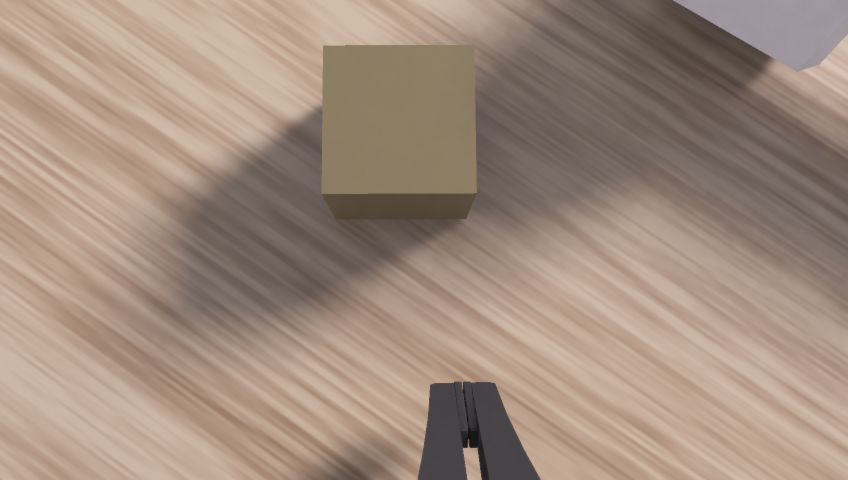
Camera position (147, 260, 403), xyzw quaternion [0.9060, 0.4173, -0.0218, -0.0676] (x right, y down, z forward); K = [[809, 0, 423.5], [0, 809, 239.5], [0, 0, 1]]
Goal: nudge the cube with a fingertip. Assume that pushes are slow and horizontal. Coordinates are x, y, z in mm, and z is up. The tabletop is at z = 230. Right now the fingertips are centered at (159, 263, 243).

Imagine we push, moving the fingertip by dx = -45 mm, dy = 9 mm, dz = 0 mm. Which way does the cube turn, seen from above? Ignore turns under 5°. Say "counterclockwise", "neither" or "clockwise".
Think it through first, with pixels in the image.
The push goes from (462, 389) to (346, 188).
In the image, it goes mostly up.
The center of mass is at (399, 138).
The push's line passes left of the center of mass.
Pushing up, left of the center of mass, turns it clockwise.
Answer: clockwise
